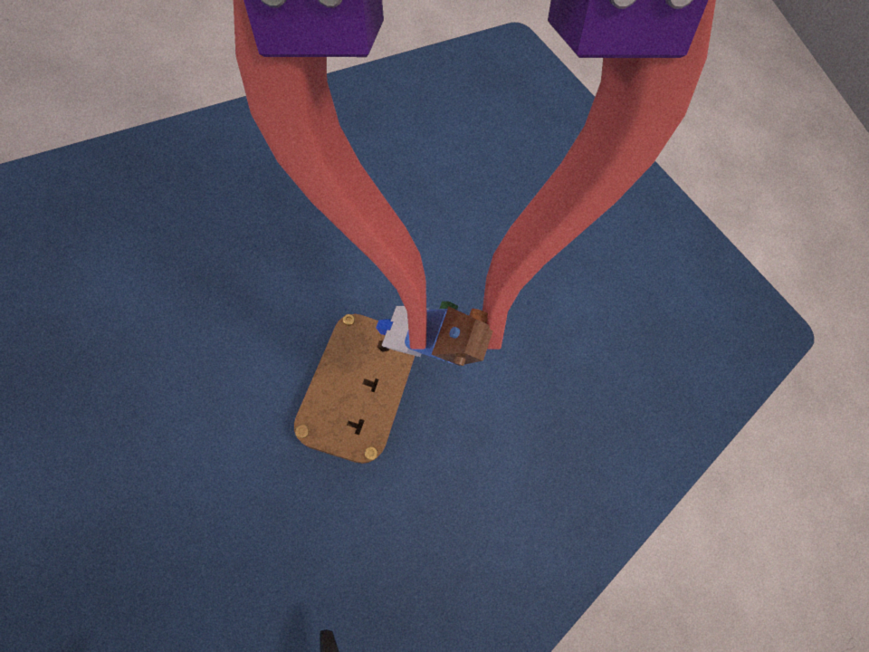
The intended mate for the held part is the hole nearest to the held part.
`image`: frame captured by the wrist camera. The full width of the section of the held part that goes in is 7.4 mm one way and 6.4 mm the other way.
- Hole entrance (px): (384, 345)
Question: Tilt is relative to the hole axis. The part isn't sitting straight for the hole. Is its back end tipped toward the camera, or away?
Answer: Toward
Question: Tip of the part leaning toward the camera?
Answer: No
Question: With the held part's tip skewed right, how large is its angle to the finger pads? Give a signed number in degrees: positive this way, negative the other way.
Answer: -30
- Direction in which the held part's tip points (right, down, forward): [-0.50, -0.06, 0.86]
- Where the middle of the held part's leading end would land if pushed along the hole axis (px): (377, 351)
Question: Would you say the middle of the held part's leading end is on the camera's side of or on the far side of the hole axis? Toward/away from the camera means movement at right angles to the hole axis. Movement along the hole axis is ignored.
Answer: Camera's side
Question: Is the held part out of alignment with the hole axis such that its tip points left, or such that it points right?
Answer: Left
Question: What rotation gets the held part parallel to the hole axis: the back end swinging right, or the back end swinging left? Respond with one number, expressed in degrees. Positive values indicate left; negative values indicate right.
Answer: +22
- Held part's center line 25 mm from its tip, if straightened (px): (388, 303)
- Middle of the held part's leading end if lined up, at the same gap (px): (390, 319)
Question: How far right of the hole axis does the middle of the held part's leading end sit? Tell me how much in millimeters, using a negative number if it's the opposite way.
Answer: -2.5
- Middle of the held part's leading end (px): (383, 326)
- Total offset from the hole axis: 4.9 mm
